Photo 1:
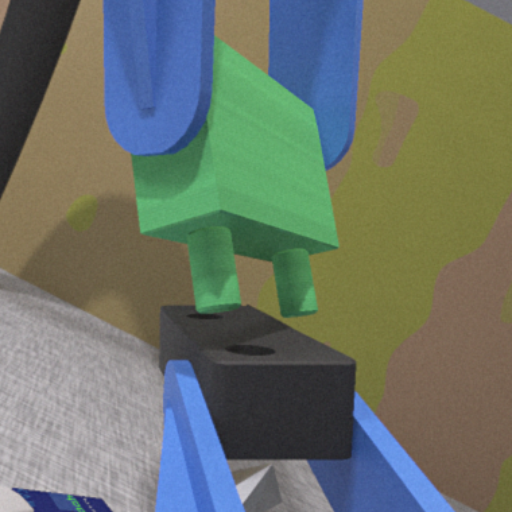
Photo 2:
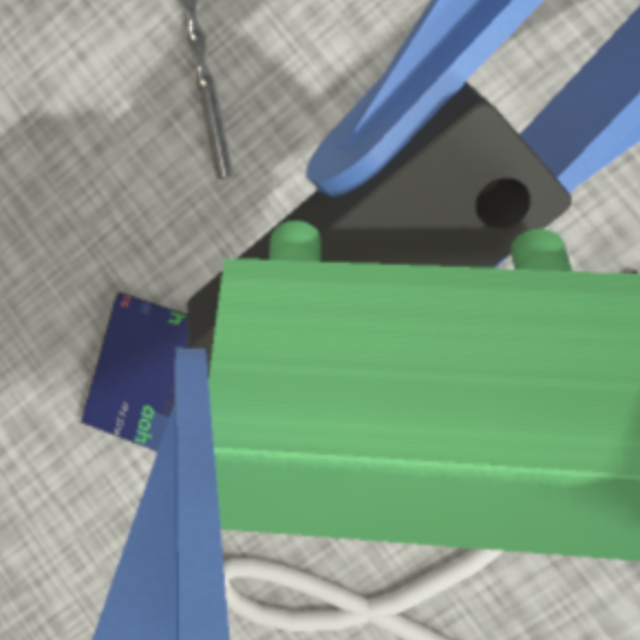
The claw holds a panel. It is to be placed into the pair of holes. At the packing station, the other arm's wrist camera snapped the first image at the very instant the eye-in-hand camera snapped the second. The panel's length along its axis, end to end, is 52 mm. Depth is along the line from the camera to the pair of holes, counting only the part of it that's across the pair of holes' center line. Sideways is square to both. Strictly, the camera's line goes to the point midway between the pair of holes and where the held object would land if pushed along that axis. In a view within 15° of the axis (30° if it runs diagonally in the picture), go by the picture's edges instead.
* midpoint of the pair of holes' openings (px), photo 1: (224, 330)
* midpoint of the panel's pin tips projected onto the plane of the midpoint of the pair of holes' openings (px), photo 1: (263, 334)
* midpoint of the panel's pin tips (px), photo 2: (414, 242)
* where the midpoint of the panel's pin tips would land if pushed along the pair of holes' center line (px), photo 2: (407, 231)

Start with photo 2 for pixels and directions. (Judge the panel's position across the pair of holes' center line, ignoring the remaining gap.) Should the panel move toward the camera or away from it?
away

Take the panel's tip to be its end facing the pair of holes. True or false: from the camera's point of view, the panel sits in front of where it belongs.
True
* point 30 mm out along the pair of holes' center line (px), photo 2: (460, 366)

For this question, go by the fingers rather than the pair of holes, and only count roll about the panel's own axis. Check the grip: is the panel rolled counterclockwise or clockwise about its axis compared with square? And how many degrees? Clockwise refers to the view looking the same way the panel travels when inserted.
4° counterclockwise
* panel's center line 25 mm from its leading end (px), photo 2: (425, 350)
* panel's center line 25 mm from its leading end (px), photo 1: (246, 200)

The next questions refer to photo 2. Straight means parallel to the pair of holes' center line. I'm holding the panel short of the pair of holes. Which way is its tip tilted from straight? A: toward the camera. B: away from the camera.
A

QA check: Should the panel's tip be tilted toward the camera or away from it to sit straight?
The tip should be tilted 9° away from the camera.
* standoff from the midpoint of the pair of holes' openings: 4.7 mm
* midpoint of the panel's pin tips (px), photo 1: (263, 313)

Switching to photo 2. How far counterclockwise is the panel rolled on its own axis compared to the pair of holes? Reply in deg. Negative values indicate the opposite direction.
-41

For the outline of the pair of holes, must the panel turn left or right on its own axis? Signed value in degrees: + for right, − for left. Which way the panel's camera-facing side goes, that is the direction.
-41
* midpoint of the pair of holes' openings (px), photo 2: (411, 276)
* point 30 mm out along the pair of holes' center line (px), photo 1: (228, 193)
